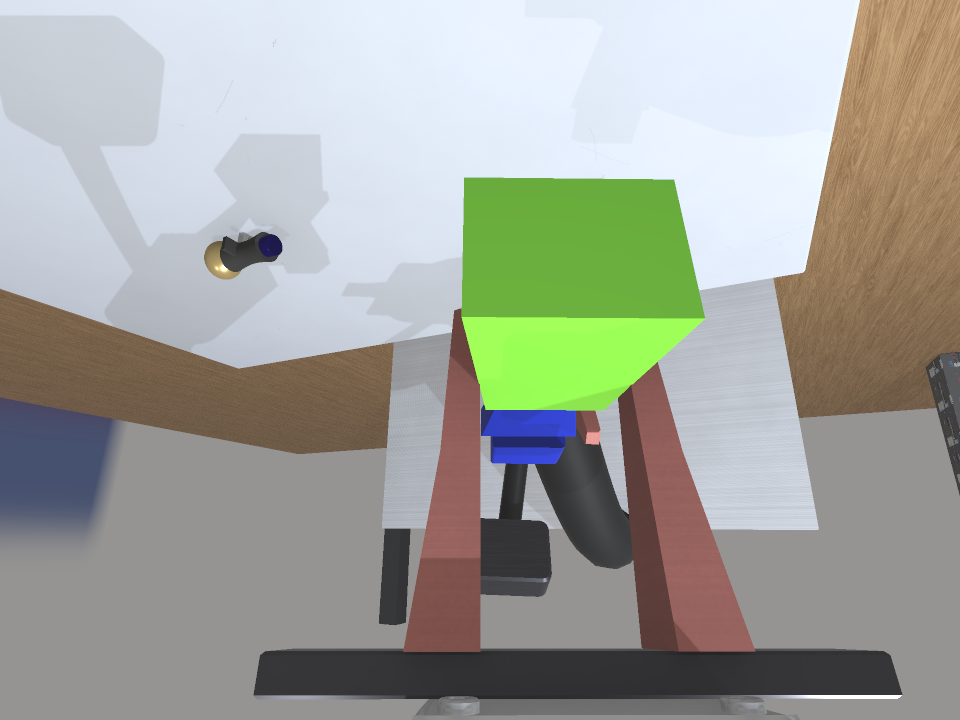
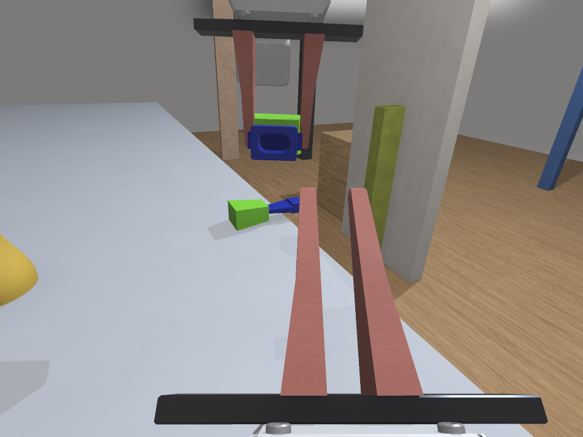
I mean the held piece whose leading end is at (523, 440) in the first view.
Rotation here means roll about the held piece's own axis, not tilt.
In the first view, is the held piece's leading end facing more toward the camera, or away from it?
Away

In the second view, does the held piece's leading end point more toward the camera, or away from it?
Toward
